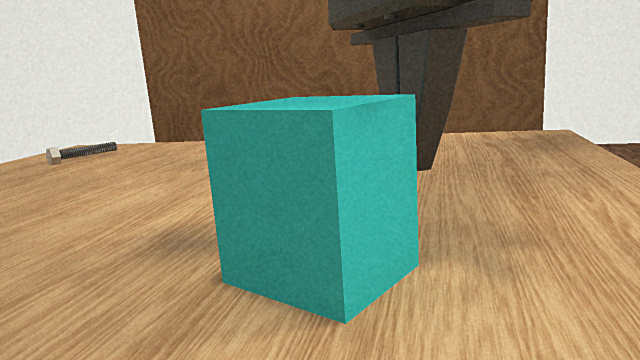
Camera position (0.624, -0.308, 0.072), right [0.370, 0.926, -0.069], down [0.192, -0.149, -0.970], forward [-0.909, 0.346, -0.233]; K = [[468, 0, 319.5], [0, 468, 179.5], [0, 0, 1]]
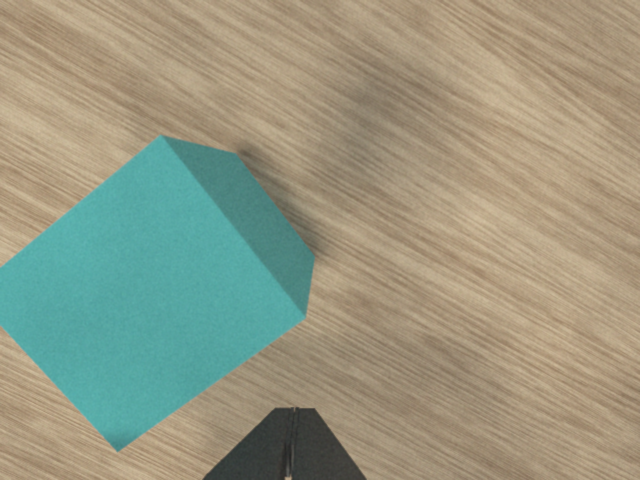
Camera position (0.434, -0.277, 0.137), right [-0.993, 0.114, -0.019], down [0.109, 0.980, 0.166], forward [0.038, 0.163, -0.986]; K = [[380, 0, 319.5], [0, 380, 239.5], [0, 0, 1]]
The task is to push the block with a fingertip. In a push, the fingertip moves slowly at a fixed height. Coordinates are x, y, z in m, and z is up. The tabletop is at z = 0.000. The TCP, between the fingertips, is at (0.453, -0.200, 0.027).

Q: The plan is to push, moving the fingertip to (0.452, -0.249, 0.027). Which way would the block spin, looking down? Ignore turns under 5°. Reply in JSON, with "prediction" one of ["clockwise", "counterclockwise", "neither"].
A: {"prediction": "counterclockwise"}

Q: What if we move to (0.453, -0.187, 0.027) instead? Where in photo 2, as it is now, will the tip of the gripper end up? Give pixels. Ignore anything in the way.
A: (300, 458)
